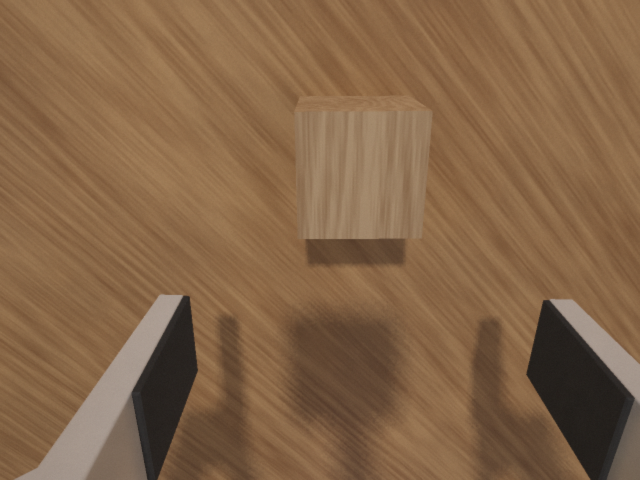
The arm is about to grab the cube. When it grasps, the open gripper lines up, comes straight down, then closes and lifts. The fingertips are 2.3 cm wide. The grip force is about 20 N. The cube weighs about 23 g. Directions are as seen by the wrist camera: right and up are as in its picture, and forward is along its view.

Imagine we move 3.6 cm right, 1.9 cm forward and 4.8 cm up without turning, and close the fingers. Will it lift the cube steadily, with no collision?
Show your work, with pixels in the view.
Open fingertips: [332, 161] and [624, 164]
Their height above the table: 1.3 cm
Way in: a finger hits the cube at [332, 221].
Answer: No.

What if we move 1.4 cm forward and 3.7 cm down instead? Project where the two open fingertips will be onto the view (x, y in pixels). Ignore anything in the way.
[207, 452] and [511, 456]

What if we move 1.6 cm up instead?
[194, 271] and [533, 275]
